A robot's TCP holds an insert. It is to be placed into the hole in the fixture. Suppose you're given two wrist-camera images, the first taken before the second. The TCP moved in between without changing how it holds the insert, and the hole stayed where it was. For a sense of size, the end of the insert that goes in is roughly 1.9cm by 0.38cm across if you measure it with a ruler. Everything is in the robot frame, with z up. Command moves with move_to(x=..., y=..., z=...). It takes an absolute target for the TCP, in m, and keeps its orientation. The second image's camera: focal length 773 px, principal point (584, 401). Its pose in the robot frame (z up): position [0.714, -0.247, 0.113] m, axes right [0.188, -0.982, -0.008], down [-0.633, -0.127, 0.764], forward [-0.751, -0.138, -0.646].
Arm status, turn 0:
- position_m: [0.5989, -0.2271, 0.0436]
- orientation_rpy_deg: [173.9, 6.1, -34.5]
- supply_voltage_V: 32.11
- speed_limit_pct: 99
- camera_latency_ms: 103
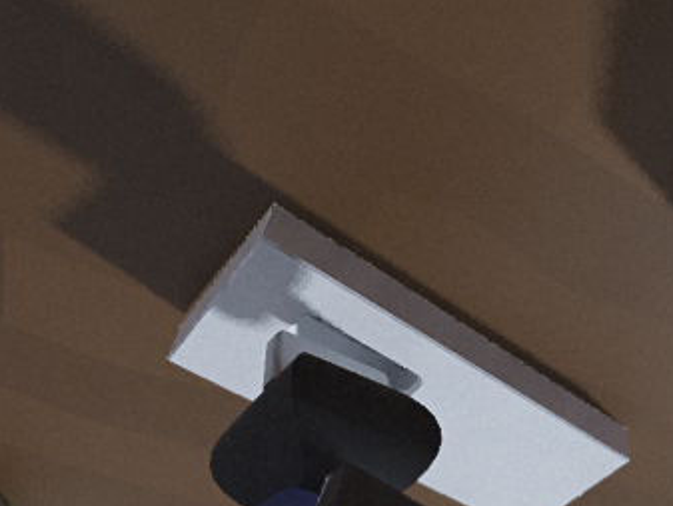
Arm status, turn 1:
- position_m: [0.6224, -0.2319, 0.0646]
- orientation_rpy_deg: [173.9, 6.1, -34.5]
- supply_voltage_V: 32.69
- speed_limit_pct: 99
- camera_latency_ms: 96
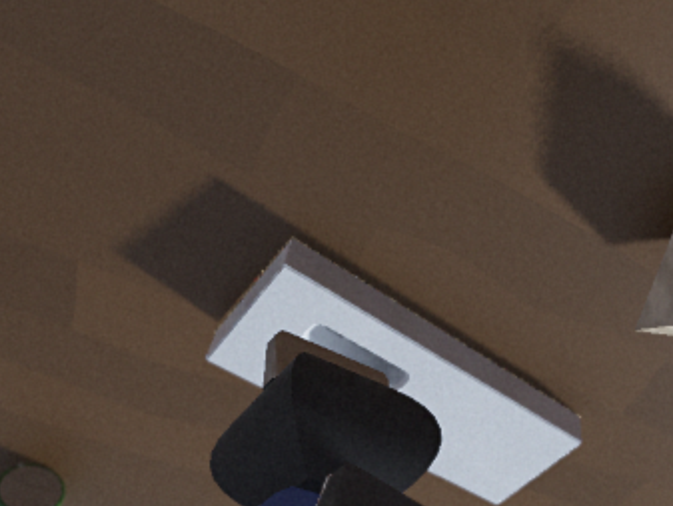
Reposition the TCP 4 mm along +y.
move_to(x=0.6224, y=-0.2279, z=0.0646)
